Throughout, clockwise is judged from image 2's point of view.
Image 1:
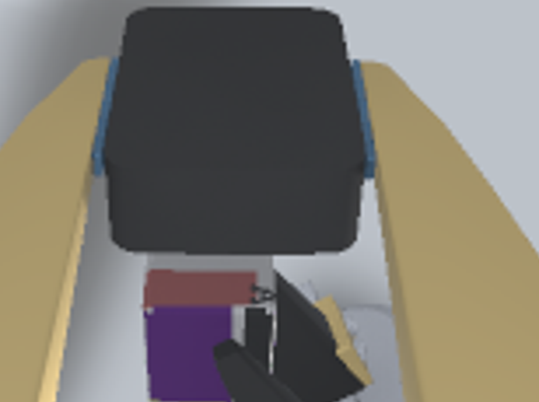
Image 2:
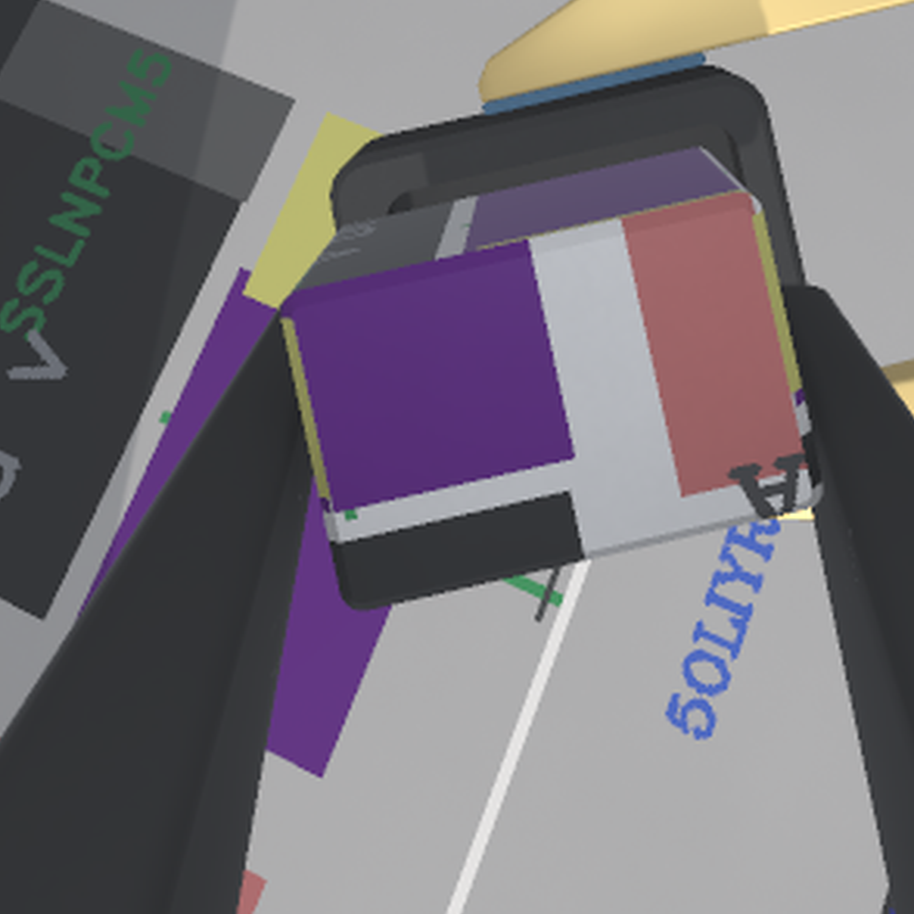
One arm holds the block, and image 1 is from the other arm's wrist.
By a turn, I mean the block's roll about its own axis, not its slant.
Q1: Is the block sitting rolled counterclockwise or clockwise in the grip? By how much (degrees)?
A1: 11 degrees counterclockwise
